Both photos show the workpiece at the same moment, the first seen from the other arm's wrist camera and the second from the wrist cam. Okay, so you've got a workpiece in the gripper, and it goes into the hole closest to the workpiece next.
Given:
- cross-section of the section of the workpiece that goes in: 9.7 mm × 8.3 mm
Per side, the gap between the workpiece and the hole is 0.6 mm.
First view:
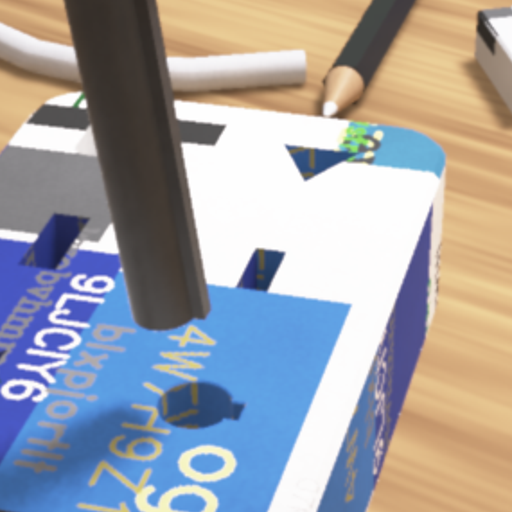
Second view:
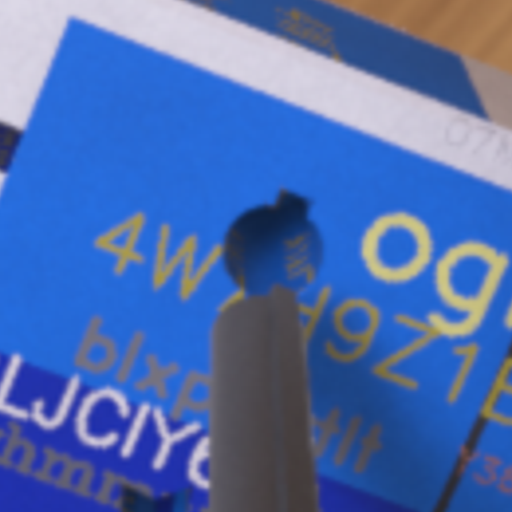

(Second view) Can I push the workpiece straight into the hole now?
No. Tilt the workpiece's rear end 6.2 degrees nearer to the camera, pivoting on its tip. Turn it 4.2 degrees anticlockwise, as seen from its rear end. Move the workpiece 1.7 mm to the right and 2.6 mm nearer to the camera. Then guide it straight in.
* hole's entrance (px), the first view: [194, 404]
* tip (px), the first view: [166, 311]
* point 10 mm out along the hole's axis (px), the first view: [190, 338]
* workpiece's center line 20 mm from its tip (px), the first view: [137, 168]
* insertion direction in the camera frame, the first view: [0.02, 0.78, 0.62]
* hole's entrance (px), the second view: [273, 253]
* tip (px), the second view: [257, 336]
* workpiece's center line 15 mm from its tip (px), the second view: [261, 432]
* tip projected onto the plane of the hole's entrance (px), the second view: [256, 279]
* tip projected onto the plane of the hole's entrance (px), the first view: [172, 397]
